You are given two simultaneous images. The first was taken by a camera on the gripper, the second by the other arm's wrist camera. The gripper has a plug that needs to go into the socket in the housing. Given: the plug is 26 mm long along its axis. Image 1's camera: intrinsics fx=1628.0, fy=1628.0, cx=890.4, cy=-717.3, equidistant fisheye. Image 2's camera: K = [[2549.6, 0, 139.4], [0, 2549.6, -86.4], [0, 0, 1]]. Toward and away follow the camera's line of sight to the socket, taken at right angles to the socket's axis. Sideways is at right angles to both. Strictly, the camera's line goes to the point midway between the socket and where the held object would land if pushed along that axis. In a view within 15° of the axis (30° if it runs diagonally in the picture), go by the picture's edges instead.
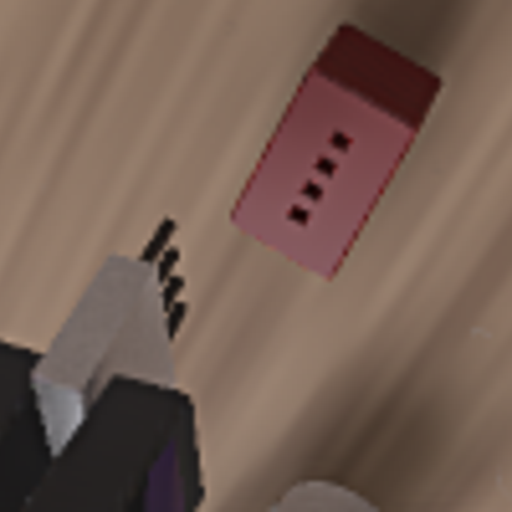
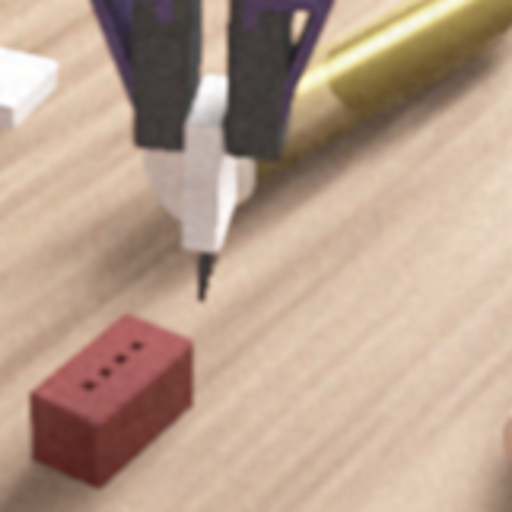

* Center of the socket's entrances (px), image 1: (319, 179)
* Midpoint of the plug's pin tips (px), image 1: (176, 265)
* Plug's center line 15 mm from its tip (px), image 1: (117, 365)
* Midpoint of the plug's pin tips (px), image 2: (207, 281)
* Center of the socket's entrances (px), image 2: (112, 365)
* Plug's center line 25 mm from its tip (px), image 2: (212, 107)
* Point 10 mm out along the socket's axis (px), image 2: (112, 301)
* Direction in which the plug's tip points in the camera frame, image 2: [-0.02, 0.94, 0.35]
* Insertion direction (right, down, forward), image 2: [0.00, 0.90, 0.44]
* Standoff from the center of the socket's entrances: 9.7 mm
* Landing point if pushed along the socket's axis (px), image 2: (206, 342)
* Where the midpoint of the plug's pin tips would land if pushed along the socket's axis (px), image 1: (211, 215)
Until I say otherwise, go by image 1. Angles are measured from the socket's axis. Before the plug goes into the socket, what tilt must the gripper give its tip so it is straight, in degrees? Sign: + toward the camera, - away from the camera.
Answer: -5°
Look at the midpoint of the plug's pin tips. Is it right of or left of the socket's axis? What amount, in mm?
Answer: Left, 6.7 mm
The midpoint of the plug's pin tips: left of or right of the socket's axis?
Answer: Left
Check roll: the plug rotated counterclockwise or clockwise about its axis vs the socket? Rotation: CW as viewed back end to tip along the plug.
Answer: Counterclockwise
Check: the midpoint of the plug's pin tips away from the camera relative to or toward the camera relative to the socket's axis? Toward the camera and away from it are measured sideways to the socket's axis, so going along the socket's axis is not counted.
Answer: Away
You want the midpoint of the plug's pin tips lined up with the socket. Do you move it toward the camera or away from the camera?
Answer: Toward
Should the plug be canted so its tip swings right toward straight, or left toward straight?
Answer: Right
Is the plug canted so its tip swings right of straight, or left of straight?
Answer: Left
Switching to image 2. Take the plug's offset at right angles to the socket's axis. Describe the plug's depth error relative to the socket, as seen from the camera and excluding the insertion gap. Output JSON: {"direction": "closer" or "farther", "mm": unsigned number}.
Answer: {"direction": "farther", "mm": 5.0}
